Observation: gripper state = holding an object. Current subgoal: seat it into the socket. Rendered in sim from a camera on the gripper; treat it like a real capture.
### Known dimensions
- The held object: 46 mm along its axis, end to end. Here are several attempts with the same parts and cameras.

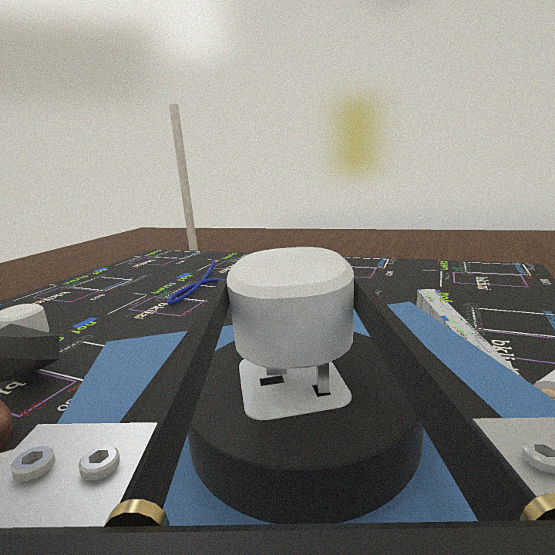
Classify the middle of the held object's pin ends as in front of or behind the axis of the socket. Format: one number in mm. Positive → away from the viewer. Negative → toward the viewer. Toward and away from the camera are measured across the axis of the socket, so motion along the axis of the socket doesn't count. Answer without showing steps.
+2.0

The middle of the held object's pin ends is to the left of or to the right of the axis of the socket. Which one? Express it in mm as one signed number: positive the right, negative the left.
+2.2
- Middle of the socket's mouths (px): (290, 377)
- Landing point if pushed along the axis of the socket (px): (295, 374)
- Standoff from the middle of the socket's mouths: 1.5 mm

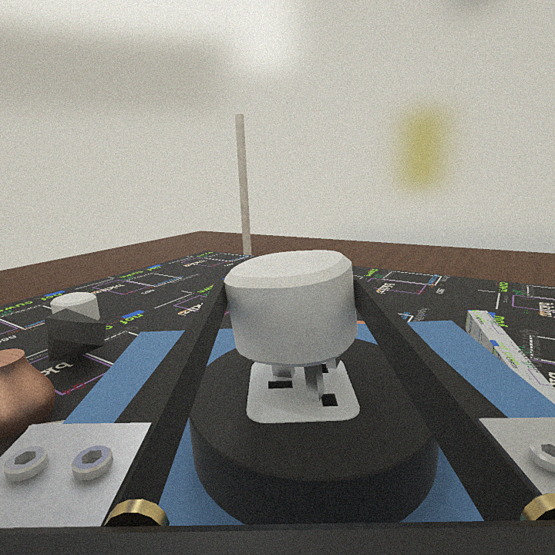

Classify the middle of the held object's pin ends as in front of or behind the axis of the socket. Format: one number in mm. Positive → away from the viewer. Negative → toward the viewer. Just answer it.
+1.8

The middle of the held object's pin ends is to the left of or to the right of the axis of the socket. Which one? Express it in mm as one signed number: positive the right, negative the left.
+0.9
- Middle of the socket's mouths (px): (299, 383)
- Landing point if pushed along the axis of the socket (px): (302, 381)
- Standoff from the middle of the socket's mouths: 1.7 mm

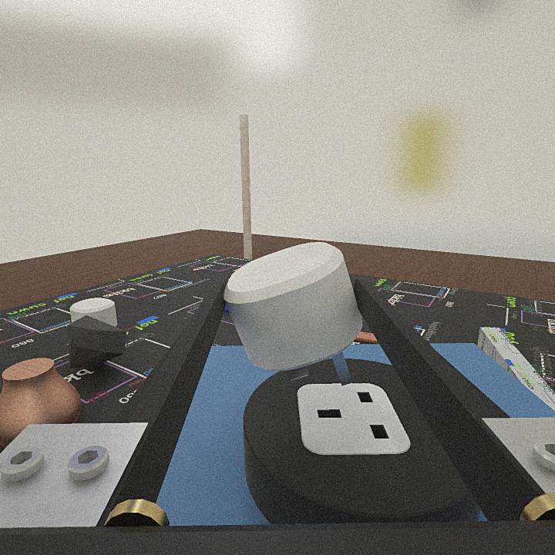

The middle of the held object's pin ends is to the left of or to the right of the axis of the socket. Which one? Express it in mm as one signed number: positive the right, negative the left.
-12.7
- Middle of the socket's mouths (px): (347, 413)
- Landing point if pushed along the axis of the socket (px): (316, 411)
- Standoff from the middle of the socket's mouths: 18.5 mm

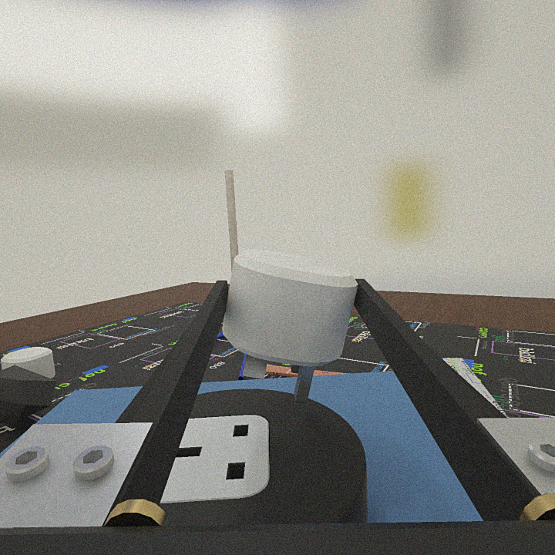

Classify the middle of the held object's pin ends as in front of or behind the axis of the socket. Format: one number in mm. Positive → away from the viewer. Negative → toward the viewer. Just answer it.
+17.7

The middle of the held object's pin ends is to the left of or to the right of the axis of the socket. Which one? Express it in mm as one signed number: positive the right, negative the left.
+23.8
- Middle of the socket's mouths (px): (209, 450)
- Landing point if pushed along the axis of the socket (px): (274, 415)
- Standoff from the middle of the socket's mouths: 14.7 mm

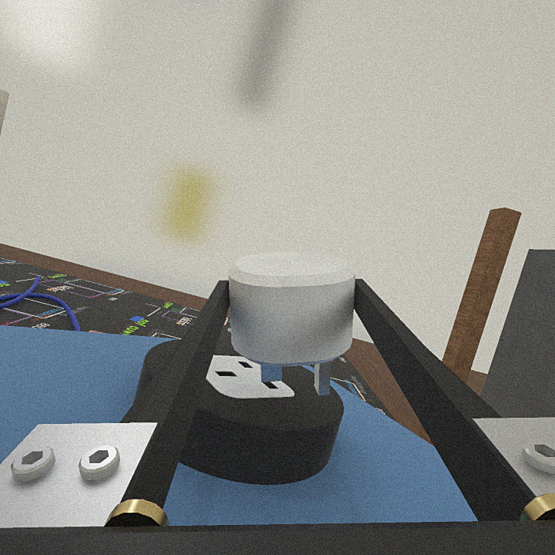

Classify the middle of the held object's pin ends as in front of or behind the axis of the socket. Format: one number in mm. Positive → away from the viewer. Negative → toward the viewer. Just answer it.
-24.2

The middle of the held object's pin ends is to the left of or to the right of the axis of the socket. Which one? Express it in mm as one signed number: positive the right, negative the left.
+20.7
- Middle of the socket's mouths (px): (240, 373)
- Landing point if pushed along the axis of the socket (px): (281, 409)
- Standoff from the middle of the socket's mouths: 13.0 mm

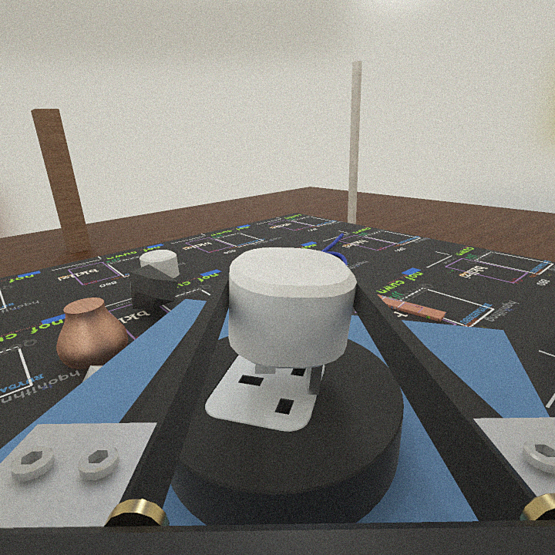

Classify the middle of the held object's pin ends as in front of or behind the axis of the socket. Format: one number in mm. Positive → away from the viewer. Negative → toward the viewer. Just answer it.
+3.4

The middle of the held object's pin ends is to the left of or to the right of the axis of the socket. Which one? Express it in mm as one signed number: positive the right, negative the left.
+6.0
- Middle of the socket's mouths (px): (268, 383)
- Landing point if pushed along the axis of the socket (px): (283, 376)
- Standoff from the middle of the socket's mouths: 2.7 mm
